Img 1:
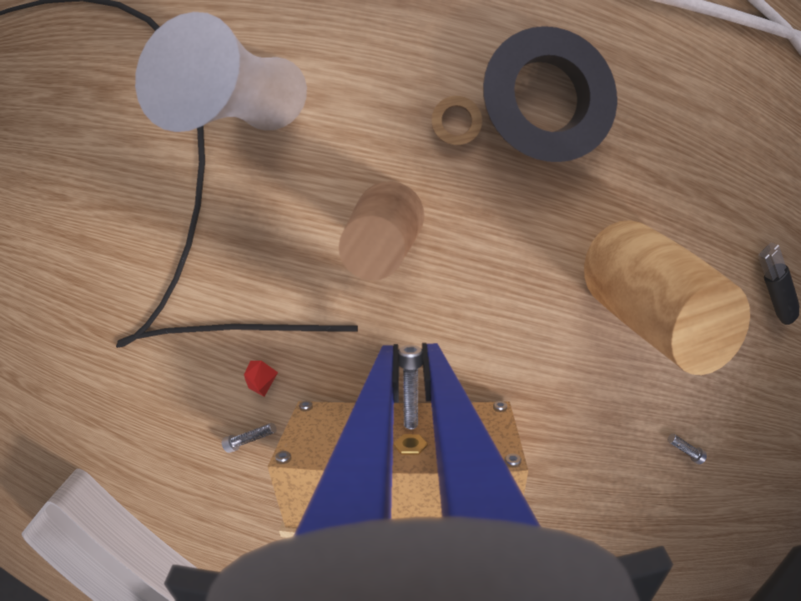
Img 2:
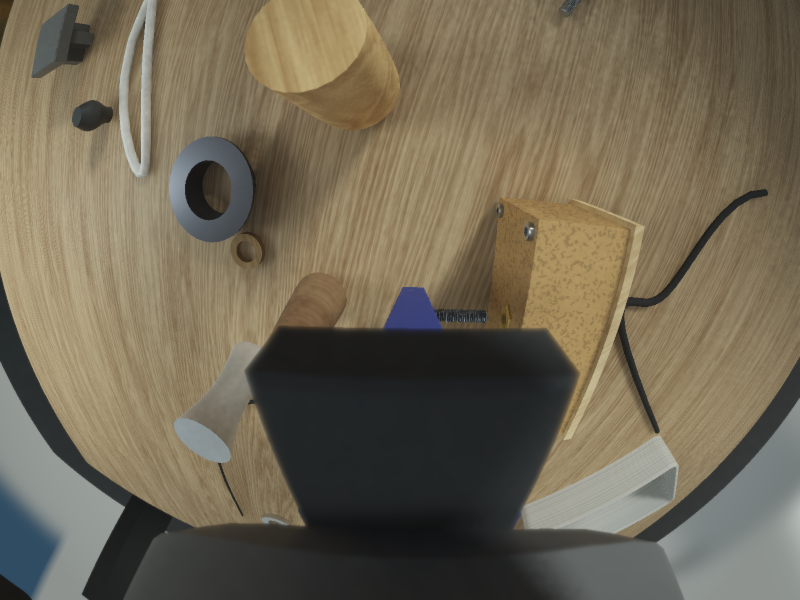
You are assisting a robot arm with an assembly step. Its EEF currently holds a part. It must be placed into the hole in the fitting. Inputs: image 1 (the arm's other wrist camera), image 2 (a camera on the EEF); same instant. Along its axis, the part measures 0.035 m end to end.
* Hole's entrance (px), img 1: (410, 442)
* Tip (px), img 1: (410, 425)
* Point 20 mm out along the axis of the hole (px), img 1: (409, 403)
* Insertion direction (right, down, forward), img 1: [0.04, 0.94, 0.34]
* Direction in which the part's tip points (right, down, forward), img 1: [0.02, 0.94, 0.34]
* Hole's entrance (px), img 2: (503, 319)
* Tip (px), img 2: (485, 316)
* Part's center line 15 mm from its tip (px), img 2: (451, 315)
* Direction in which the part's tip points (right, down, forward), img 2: [1.00, 0.03, -0.03]
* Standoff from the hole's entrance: 8 mm
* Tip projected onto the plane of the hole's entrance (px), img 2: (502, 316)
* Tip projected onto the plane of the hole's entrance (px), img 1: (411, 439)

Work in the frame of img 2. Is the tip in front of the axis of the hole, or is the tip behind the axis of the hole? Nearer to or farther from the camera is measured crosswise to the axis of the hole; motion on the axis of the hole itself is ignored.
Behind

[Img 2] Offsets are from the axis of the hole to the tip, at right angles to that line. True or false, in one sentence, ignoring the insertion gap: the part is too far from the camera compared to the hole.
True, it is too far from the camera.

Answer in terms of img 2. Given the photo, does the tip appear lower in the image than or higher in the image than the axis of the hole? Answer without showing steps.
Higher

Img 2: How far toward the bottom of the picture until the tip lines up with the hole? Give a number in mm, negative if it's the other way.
+1

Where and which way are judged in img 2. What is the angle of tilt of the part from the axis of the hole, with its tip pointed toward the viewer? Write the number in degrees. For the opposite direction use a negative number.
-1

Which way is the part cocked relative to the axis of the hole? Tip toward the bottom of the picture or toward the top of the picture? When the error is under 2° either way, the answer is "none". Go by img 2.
none

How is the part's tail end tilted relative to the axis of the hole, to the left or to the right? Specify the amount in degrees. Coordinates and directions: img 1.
1° right
